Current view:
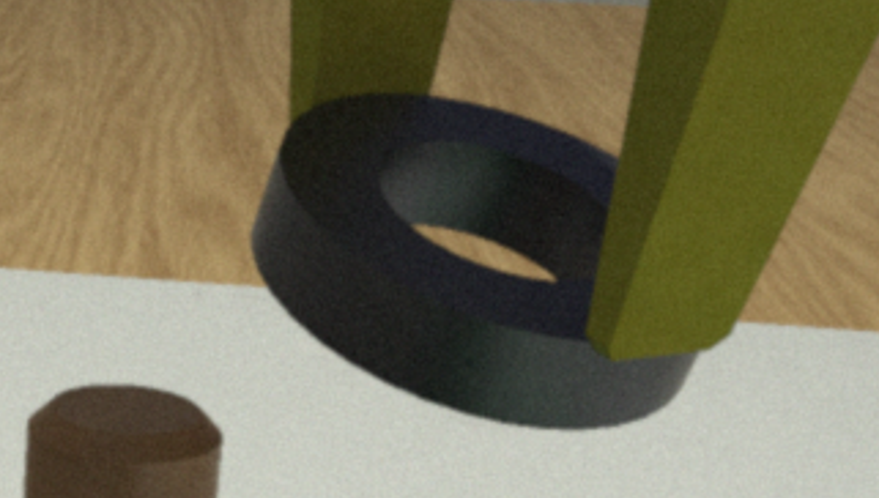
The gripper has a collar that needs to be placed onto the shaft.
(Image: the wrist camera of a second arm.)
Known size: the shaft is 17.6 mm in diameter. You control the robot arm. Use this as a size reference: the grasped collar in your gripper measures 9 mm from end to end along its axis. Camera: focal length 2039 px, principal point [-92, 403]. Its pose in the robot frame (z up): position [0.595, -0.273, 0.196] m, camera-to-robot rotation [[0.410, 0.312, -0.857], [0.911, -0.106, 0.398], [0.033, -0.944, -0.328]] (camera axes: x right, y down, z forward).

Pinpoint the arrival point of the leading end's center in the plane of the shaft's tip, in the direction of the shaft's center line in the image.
[454, 389]
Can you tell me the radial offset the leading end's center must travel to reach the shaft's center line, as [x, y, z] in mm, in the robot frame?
[-5.5, -32.3, 0.0]
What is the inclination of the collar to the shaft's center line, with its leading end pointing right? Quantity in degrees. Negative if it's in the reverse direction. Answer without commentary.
-12
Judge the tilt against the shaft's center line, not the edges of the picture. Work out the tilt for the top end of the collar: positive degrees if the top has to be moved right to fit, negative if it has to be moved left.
-12°
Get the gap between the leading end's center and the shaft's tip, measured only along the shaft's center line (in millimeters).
9.4 mm
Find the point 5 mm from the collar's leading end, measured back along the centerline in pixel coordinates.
[485, 248]
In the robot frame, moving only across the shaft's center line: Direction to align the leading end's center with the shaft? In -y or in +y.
-y
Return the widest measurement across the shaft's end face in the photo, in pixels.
152 px
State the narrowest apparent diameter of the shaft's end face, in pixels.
49 px
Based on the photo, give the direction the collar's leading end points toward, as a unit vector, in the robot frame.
[-0.33, -0.02, -0.94]
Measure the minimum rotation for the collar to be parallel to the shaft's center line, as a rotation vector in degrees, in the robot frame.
[1, -19, 0]
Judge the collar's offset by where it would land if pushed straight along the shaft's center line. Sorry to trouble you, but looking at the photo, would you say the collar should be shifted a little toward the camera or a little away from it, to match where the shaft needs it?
toward
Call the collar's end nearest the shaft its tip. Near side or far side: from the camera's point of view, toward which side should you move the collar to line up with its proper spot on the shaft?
Near side
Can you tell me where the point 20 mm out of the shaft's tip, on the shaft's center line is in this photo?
[141, 190]
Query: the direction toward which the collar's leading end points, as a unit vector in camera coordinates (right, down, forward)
[-0.18, 0.79, 0.59]
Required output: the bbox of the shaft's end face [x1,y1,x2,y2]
[50, 383, 202, 434]
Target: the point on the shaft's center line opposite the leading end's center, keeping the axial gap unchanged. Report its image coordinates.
[133, 308]
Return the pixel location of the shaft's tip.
[126, 408]
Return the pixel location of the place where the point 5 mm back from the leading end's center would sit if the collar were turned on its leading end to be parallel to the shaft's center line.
[473, 241]
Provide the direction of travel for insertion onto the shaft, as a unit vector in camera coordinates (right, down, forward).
[-0.03, 0.94, 0.33]
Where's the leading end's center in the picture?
[466, 293]
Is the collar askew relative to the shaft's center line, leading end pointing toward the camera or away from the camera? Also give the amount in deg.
away, 15°
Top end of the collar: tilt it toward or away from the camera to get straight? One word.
away
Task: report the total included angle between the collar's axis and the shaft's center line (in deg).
19°
